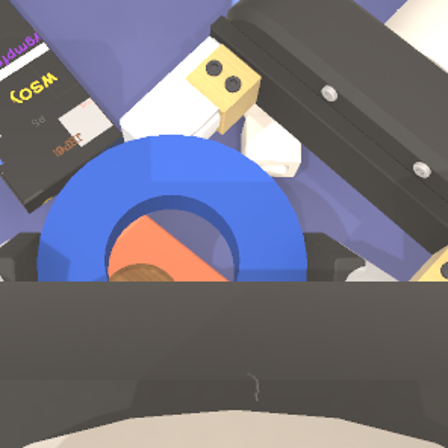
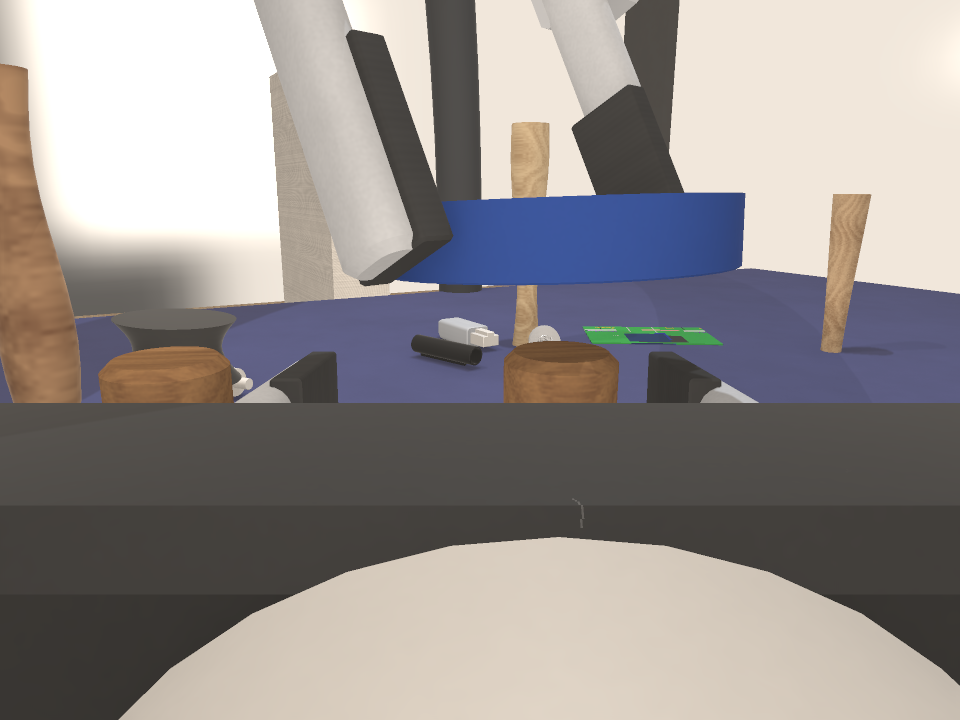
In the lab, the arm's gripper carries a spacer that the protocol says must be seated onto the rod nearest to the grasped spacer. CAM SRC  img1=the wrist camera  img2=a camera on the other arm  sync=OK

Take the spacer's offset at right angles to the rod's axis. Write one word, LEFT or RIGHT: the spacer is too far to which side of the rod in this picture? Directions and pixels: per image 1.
RIGHT

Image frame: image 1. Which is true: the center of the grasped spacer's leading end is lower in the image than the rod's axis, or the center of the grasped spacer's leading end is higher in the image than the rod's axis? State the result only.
higher

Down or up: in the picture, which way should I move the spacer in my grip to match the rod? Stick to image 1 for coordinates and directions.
down

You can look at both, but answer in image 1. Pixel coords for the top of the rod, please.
(140, 301)

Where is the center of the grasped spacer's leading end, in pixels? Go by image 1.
(171, 269)

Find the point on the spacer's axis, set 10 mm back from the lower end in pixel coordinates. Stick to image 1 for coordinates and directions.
(171, 260)

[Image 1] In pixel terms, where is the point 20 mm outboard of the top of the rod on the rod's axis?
(138, 284)

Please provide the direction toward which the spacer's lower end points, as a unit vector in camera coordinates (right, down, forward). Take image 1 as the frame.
[0.00, 0.25, 0.97]

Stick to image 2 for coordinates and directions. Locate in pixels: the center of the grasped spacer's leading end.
(555, 267)

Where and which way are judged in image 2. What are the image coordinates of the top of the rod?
(561, 351)

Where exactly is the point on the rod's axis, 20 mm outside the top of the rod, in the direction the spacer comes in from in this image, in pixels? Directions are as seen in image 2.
(564, 251)

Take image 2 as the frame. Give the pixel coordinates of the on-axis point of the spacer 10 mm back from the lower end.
(555, 211)

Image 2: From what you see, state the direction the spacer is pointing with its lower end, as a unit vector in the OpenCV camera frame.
[0.03, 0.98, 0.21]

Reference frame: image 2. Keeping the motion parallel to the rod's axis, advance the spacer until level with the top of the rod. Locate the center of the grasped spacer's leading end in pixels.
(552, 362)

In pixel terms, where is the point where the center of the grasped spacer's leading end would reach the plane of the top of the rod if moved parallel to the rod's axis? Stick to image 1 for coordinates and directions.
(170, 286)
